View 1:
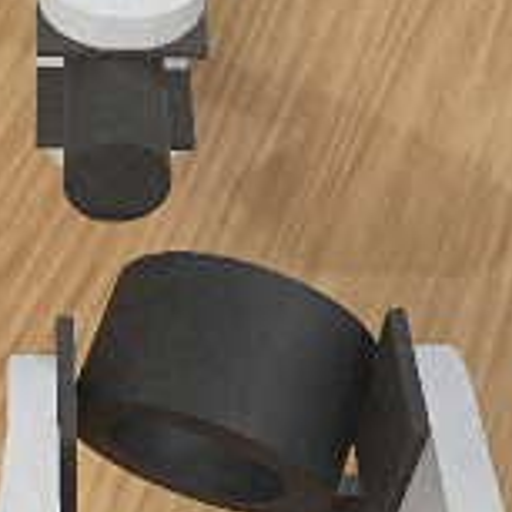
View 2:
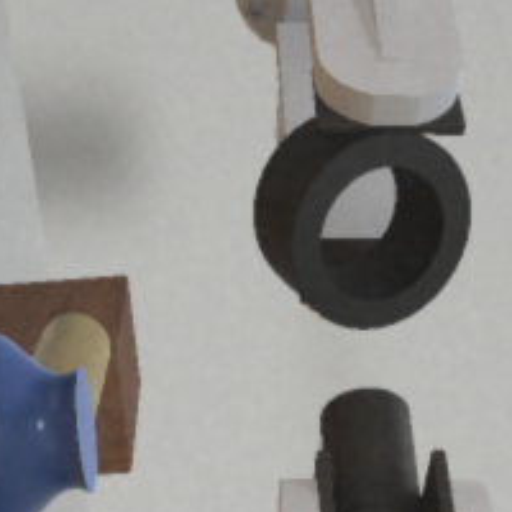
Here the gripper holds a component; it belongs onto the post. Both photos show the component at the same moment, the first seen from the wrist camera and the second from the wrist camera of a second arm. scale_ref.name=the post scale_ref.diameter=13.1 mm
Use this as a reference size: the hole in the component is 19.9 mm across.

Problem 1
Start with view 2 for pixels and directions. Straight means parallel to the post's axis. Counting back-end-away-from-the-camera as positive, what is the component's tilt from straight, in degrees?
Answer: 18 degrees
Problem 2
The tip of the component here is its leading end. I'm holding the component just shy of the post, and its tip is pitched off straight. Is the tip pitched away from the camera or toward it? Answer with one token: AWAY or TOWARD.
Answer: TOWARD
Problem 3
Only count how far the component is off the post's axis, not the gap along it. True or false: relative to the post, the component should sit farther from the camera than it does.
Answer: True
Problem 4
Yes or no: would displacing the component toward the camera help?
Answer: No
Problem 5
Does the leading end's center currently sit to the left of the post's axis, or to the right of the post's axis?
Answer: Right
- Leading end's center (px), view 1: (246,321)
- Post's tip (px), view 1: (117,184)
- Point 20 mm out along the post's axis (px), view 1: (121,311)
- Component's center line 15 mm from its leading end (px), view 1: (200,446)
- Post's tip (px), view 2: (364,418)
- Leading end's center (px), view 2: (383,236)
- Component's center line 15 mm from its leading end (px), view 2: (343,208)
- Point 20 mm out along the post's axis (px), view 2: (355,321)
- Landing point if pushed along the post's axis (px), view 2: (397,353)
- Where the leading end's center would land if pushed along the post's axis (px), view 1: (230,166)
